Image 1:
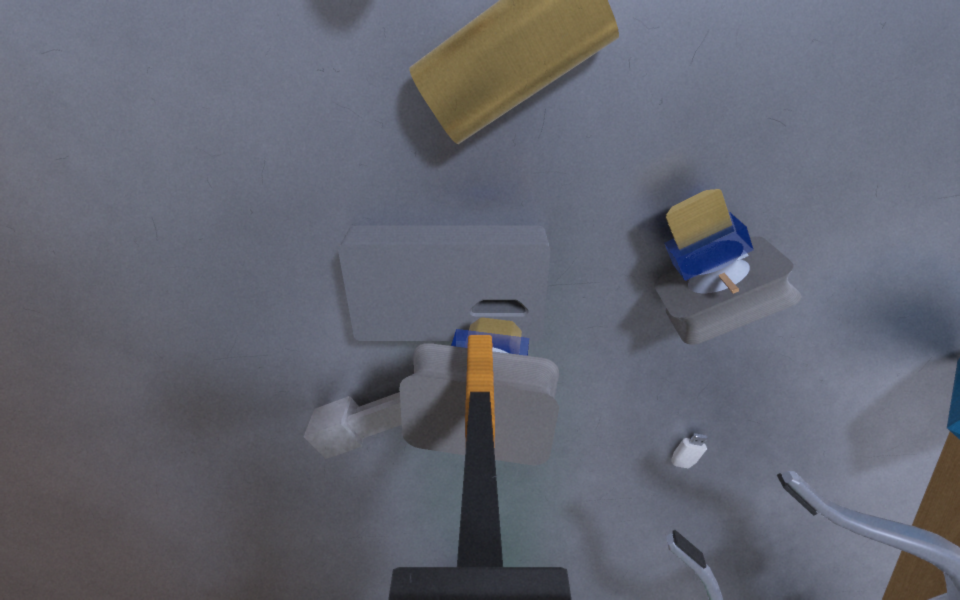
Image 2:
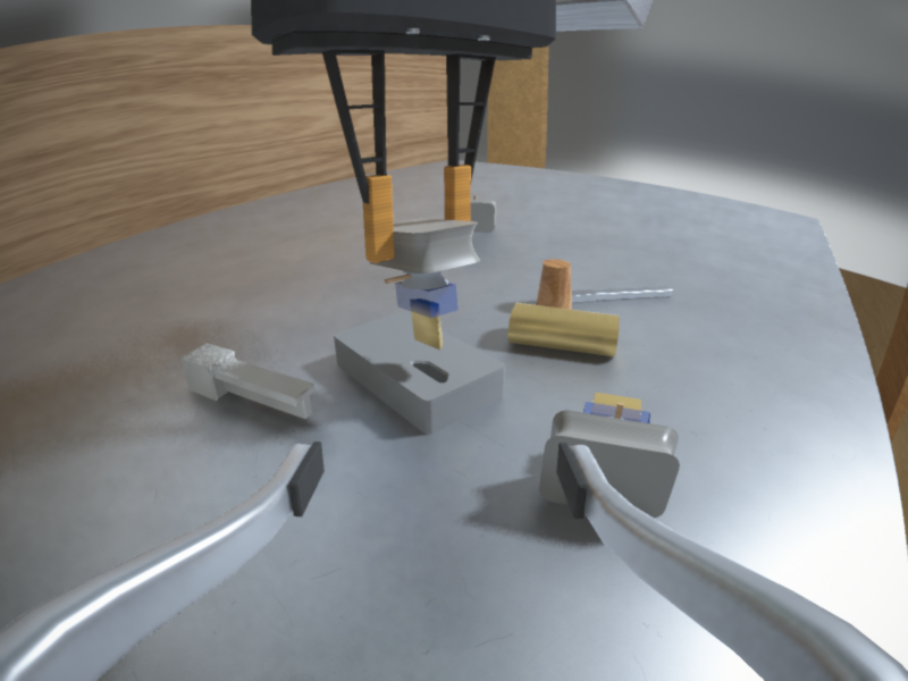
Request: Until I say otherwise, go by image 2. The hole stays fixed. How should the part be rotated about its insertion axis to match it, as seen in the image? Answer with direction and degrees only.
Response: counterclockwise 3 degrees
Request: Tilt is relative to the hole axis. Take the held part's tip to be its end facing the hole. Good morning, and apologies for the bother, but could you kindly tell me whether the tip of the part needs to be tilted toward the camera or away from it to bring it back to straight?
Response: Away
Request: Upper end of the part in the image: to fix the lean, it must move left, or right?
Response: right
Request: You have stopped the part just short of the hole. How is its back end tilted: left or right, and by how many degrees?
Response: Left, 4°
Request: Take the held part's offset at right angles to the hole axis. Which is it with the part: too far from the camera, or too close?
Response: Too far from the camera, 1.9 mm.
